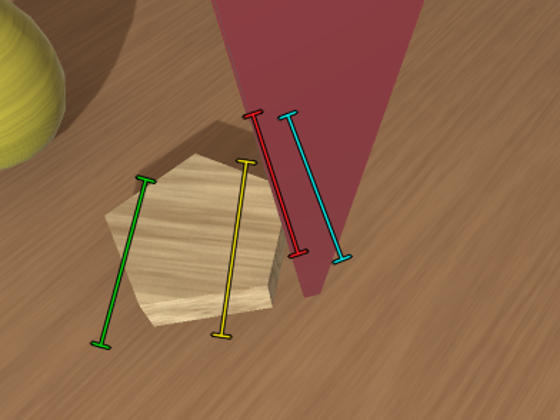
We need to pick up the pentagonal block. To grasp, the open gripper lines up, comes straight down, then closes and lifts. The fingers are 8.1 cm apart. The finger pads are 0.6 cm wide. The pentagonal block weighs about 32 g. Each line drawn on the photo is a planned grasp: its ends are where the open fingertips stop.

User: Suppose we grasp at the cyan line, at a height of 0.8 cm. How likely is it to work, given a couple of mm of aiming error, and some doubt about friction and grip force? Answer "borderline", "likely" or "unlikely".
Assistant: unlikely
